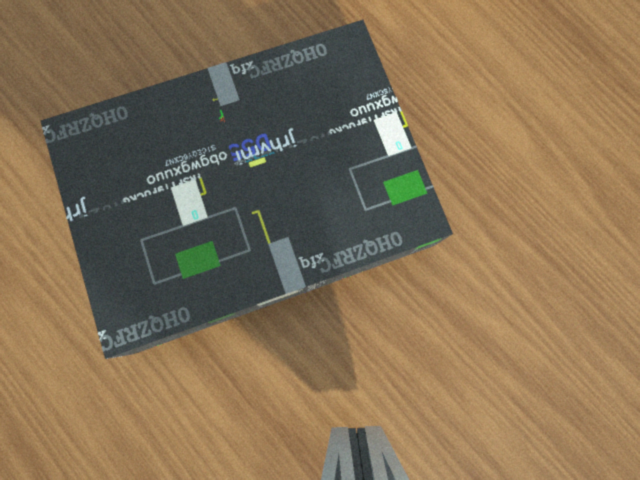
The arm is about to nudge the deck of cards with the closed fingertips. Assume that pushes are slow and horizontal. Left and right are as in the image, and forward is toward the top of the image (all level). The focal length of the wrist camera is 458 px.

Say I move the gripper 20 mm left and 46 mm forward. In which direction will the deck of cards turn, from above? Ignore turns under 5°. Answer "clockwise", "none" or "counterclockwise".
none

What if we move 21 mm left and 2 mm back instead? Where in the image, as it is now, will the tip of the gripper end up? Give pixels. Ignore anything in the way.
[266, 447]
